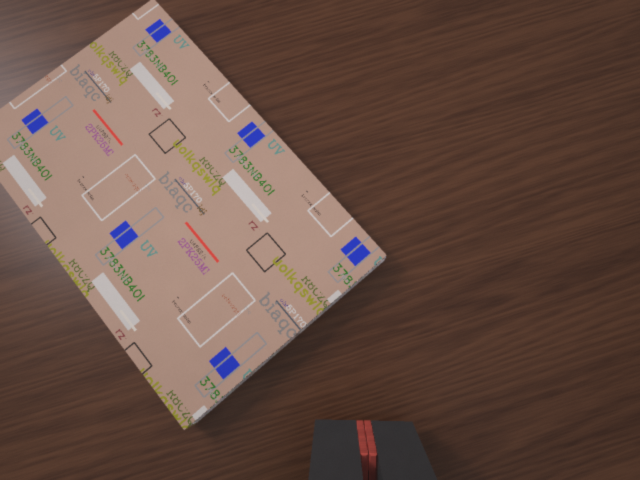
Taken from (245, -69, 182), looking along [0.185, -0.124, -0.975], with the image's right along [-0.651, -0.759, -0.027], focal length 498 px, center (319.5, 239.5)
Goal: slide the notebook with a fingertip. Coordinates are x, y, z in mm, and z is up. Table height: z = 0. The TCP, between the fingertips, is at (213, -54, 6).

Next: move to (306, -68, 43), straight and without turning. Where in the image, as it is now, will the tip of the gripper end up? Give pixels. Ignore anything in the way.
(195, 190)

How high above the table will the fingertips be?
43 mm

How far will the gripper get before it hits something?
All the way
